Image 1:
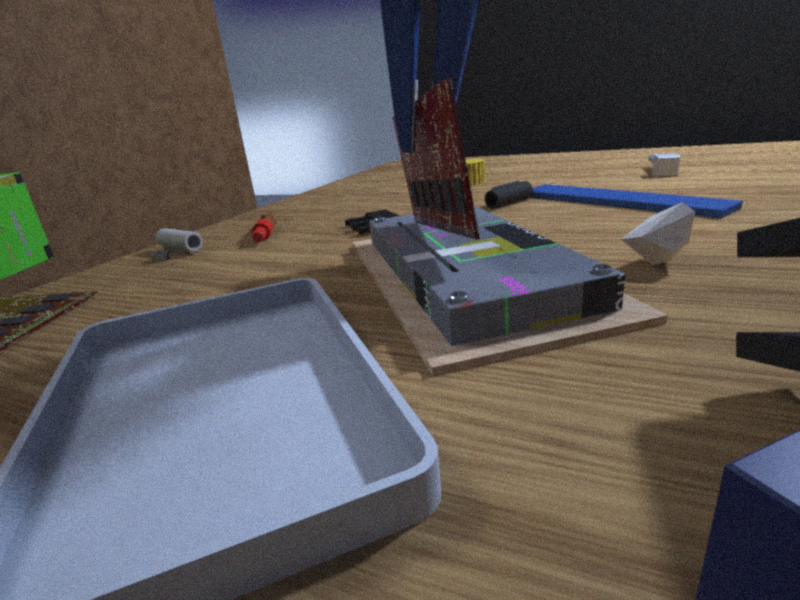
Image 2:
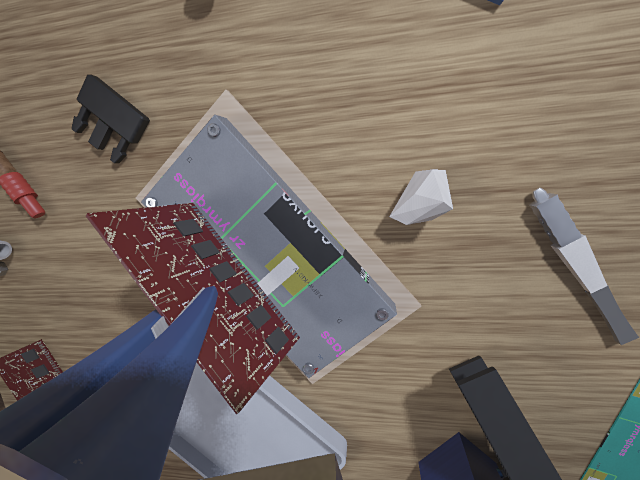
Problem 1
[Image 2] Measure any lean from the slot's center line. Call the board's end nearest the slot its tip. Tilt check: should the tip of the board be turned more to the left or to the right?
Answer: left

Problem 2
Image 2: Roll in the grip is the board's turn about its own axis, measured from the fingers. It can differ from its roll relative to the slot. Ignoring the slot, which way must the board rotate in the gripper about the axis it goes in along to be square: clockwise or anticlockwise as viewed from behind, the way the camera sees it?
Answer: clockwise

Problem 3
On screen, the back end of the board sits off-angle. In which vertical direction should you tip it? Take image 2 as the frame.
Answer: Down

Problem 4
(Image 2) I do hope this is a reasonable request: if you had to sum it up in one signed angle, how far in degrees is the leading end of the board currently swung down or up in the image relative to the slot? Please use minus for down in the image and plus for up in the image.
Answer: -2°

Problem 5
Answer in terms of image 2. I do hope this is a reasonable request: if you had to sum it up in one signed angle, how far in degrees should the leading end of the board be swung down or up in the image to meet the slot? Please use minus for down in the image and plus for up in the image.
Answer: +2°

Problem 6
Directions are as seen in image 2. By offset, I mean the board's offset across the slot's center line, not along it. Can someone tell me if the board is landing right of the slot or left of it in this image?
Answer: It's landing right of it.

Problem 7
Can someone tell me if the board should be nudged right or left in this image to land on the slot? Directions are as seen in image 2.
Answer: It should be nudged left.

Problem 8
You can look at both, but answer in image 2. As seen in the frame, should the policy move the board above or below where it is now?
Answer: Below

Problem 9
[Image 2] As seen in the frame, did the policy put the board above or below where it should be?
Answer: Above
